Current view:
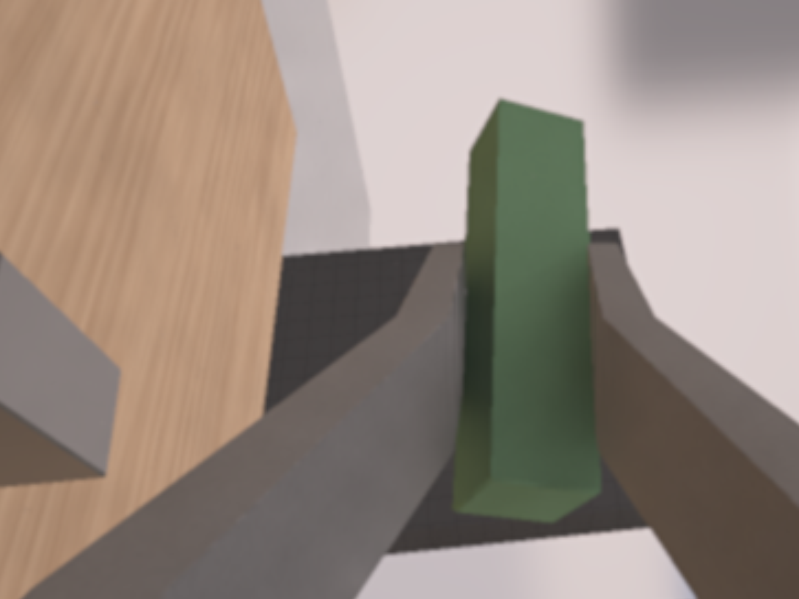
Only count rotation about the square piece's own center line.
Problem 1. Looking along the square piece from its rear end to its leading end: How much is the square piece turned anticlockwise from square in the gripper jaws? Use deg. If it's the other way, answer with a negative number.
-22
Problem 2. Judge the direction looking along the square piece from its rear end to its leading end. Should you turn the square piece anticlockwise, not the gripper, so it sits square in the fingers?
yes
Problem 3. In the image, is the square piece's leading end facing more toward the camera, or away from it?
away
